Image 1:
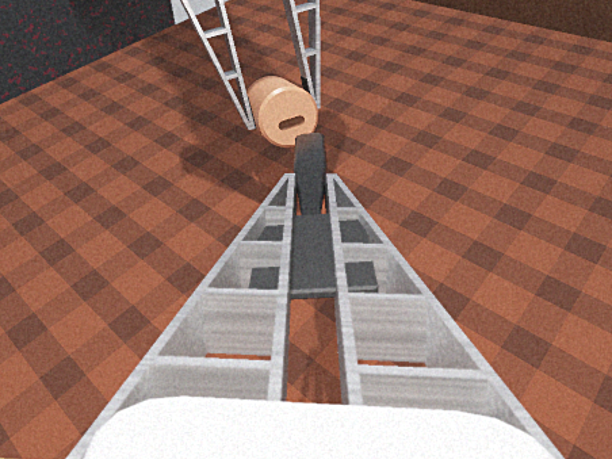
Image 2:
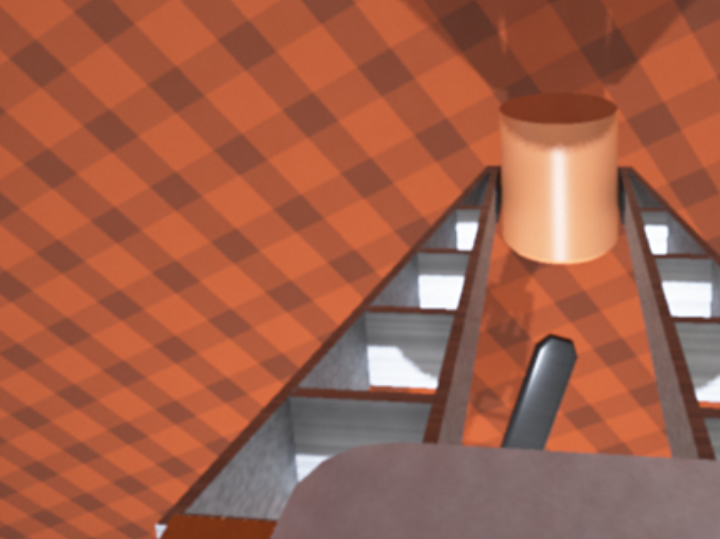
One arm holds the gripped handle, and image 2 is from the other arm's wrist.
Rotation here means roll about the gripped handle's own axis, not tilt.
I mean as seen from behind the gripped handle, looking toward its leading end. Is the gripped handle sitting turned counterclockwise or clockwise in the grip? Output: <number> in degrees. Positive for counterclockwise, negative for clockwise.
5.4
